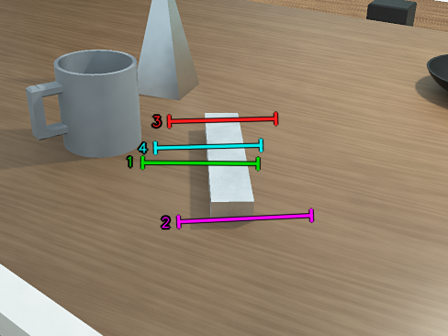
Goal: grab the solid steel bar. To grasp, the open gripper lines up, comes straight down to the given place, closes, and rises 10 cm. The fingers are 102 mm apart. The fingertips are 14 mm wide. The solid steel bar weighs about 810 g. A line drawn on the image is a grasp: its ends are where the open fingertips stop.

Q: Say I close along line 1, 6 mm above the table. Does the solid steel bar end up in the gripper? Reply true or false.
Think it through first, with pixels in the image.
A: Open fingertips: (142, 162) and (258, 163)
Way in: clear.
The fingers overlap it by 13 mm from their tips.
Width at the pads: 32 mm
Once gripped, the pads press on it head-on.
Weight: about 810 g
Center of mass: (226, 160), 2 mm horizontally from the middle of where it's gripped
The pads can hold that.
Answer: true
